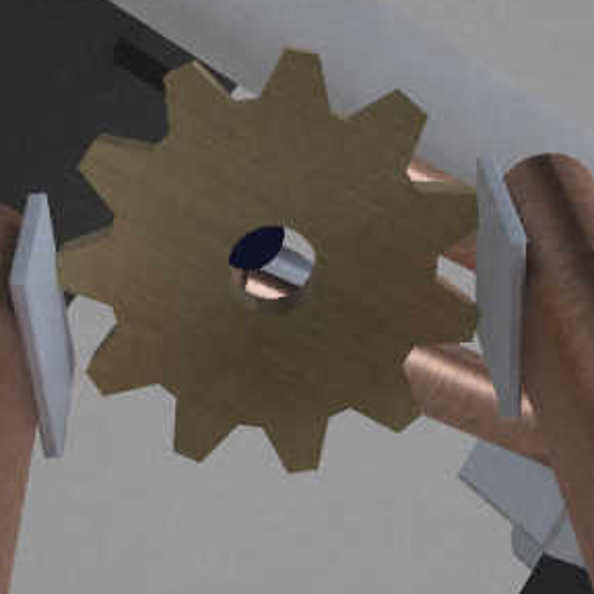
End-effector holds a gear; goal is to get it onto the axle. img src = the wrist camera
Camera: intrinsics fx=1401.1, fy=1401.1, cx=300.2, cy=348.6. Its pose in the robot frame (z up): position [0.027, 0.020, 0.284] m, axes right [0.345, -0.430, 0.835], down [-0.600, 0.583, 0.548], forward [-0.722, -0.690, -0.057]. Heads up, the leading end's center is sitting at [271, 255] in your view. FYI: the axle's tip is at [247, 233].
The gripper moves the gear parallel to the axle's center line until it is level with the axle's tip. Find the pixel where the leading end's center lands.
[269, 251]

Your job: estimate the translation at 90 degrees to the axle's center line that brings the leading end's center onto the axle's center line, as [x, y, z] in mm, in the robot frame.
[0.7, 0.3, -2.9]

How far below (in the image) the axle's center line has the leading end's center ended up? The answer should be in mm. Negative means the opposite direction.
2

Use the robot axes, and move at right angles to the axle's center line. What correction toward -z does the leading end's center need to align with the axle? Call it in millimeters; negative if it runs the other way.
3

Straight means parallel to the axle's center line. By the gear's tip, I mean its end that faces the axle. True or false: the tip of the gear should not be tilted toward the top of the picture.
True

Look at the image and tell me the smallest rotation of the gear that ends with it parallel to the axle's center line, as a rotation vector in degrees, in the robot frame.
[1, 0, -3]

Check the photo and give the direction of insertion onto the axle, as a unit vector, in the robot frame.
[-0.60, -0.76, -0.23]
